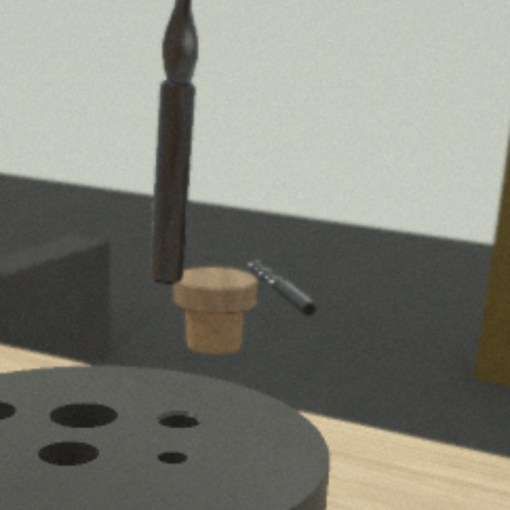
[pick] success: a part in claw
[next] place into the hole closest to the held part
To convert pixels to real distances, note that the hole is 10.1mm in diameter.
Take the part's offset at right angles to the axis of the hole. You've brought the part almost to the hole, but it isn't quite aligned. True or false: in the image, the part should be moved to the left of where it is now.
False

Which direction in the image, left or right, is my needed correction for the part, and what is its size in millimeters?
Right, 3.7 mm

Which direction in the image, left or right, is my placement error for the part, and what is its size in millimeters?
Left, 3.7 mm

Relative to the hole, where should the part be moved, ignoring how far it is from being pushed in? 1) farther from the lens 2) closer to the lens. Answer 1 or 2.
2

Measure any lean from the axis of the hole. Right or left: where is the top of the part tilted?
right
